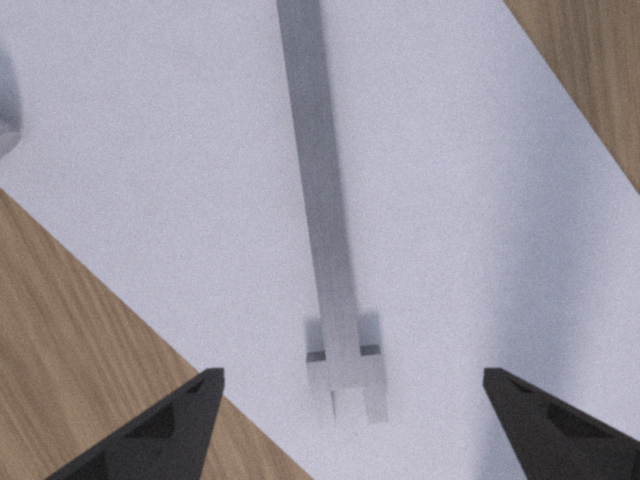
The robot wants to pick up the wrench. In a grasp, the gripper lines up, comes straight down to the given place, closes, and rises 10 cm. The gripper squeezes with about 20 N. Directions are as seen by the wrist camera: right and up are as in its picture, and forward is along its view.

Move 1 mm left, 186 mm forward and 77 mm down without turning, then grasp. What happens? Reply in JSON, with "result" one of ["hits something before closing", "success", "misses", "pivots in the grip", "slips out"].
{"result": "hits something before closing"}

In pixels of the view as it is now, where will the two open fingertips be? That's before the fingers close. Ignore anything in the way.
(280, 406) and (382, 406)

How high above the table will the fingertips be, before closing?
4 mm
